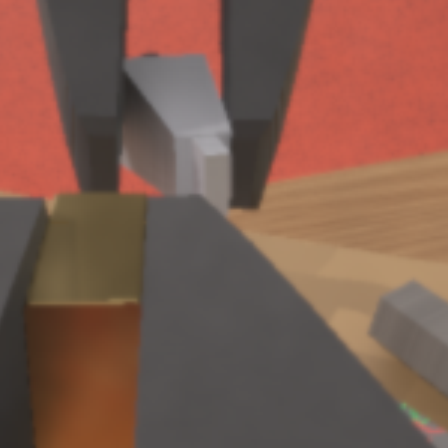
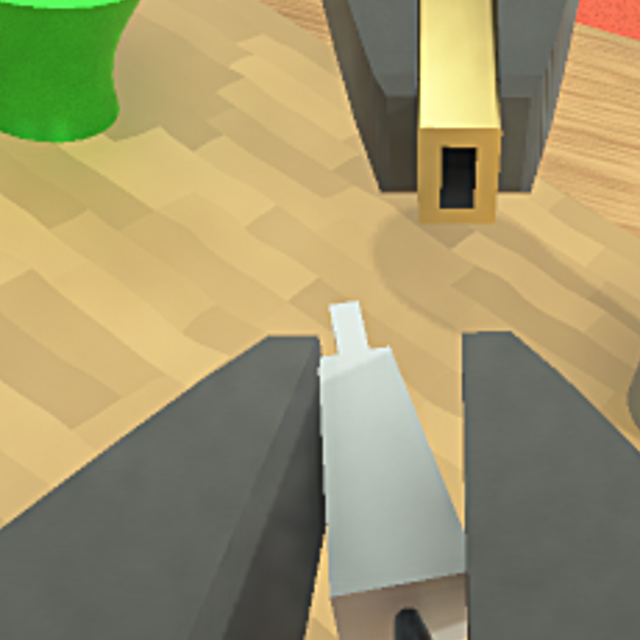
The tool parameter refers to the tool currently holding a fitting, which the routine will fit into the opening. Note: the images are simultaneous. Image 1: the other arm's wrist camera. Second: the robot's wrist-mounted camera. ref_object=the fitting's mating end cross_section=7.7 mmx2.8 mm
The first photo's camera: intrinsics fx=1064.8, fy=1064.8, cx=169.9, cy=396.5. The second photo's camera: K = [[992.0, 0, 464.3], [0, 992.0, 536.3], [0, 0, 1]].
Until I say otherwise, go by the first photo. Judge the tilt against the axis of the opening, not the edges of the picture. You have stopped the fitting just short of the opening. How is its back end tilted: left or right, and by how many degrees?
Left, 11°

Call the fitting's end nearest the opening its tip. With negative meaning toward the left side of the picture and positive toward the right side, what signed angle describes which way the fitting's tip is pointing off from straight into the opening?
+11°

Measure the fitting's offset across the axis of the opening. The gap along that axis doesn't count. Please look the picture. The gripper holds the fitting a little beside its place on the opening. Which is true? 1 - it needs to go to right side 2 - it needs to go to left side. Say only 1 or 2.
2
